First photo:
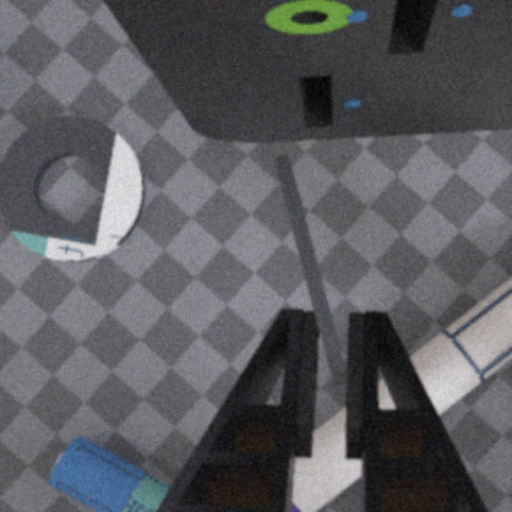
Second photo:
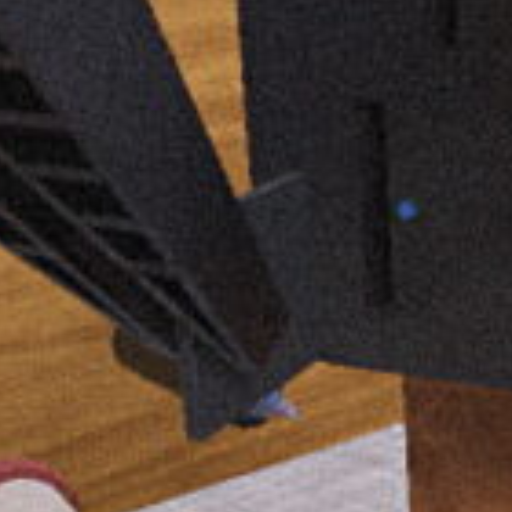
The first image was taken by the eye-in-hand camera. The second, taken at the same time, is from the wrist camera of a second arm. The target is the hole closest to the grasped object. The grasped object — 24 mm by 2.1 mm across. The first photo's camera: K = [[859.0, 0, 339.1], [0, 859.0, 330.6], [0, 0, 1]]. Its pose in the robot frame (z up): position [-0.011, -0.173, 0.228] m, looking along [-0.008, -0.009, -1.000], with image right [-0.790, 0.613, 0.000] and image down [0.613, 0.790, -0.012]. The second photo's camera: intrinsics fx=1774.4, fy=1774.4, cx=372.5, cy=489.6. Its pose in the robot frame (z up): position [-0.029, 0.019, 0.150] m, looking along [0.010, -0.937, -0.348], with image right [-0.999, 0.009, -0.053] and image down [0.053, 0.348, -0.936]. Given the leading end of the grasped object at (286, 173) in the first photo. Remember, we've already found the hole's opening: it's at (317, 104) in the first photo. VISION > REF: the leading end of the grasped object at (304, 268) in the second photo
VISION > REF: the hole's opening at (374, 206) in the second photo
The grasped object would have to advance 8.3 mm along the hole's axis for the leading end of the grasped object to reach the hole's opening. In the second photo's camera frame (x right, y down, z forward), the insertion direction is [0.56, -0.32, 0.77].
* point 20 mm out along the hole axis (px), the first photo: (325, 244)
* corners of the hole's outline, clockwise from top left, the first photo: (298, 76), (331, 75), (333, 126), (306, 127)
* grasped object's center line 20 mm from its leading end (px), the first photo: (320, 301)
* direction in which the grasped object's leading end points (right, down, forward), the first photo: [-0.26, -0.97, 0.01]
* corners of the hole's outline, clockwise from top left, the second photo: (354, 100), (383, 102), (393, 309), (366, 306)
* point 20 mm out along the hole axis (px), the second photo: (278, 240)
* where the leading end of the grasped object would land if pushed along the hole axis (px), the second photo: (343, 254)
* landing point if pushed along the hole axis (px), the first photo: (283, 118)

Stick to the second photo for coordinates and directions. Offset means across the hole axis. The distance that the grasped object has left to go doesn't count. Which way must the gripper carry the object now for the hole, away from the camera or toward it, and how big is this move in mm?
Toward the camera, 7.2 mm.

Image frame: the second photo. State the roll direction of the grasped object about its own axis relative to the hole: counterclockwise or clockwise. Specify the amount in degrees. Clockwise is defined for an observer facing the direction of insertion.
0 degrees

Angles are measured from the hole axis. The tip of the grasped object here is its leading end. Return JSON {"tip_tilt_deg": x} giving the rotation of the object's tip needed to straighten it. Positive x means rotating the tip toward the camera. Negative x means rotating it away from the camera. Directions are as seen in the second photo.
{"tip_tilt_deg": 11}

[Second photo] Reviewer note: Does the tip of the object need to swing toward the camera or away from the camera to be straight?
The tip needs to swing 11° toward the camera.
